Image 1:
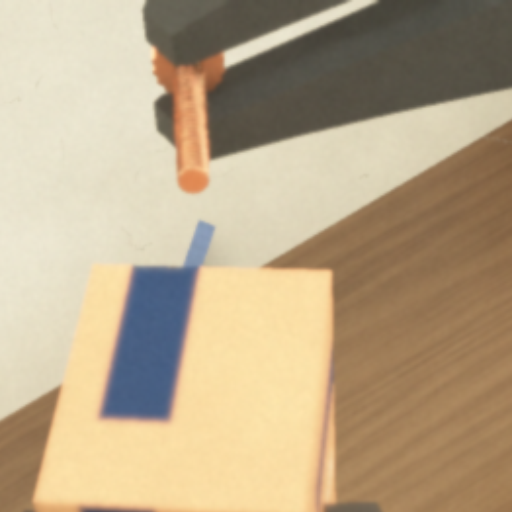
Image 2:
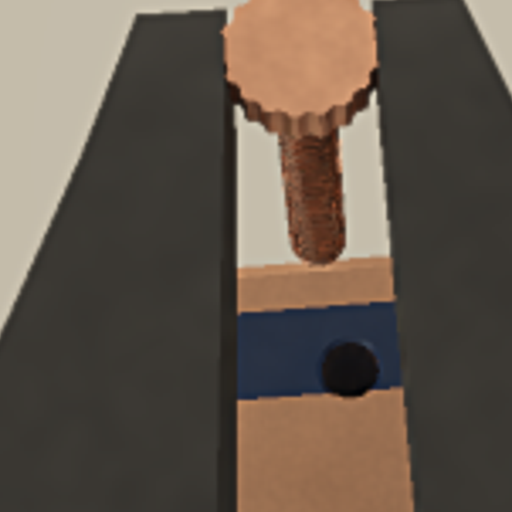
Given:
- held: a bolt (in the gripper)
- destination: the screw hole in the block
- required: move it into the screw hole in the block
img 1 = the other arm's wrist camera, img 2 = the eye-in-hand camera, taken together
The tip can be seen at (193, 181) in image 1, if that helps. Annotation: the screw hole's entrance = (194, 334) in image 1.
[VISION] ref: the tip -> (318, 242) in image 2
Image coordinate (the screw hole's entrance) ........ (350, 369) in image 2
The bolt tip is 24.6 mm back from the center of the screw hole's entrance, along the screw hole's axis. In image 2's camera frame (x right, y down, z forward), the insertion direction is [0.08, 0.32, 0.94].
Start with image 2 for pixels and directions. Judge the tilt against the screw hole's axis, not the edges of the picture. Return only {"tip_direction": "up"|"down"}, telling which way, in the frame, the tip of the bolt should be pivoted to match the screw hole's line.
{"tip_direction": "up"}
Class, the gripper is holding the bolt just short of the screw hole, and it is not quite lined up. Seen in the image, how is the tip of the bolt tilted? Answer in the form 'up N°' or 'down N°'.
down 10°
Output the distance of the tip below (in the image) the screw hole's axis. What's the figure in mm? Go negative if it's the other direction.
-3.5
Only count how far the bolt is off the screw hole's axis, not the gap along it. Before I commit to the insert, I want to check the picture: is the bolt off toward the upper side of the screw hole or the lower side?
It's off toward the upper side in the picture.
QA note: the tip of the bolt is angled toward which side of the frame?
Left
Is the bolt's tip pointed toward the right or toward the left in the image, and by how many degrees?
Toward the left, 3°
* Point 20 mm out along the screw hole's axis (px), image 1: (217, 209)
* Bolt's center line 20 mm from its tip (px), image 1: (189, 84)
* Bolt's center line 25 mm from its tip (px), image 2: (302, 63)
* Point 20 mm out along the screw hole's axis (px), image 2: (328, 306)
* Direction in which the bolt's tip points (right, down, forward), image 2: [0.03, 0.47, 0.88]
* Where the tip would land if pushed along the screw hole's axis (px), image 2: (345, 326)
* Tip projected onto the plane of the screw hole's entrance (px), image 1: (162, 332)
